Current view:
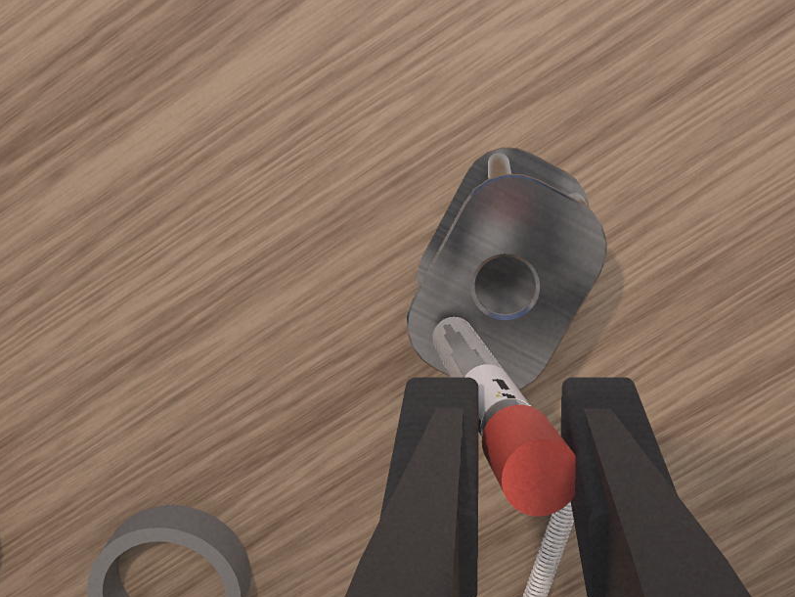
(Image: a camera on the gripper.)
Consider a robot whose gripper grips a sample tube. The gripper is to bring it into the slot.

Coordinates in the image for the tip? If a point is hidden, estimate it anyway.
(452, 336)
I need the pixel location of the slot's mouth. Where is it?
(505, 287)
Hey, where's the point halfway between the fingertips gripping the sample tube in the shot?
(519, 414)
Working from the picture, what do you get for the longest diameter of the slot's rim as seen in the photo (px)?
61
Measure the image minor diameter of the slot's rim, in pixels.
59
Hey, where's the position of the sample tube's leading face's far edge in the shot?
(452, 354)
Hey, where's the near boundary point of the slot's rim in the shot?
(505, 257)
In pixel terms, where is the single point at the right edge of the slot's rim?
(536, 287)
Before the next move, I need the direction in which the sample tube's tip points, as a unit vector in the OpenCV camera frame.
[-0.17, -0.17, 0.97]
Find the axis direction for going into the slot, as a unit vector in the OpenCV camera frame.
[0.00, -0.27, 0.96]
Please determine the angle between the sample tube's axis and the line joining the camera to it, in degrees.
15
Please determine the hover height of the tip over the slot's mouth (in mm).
2.2
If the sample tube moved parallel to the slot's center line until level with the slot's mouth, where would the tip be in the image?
(453, 332)
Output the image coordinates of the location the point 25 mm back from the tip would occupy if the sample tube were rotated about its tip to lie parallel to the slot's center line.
(448, 382)
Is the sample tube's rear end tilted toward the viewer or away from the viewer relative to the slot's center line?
Toward
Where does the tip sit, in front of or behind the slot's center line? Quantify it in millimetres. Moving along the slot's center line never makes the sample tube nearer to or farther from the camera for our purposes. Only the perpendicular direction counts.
9.8 mm behind
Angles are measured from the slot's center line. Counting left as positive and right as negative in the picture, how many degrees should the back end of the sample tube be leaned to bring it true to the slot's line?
10°
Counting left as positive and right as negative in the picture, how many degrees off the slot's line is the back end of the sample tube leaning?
-10°
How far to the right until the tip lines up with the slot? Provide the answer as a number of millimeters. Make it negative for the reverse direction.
10.5
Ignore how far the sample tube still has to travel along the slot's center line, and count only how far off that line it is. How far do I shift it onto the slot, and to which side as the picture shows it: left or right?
10.5 mm to the right
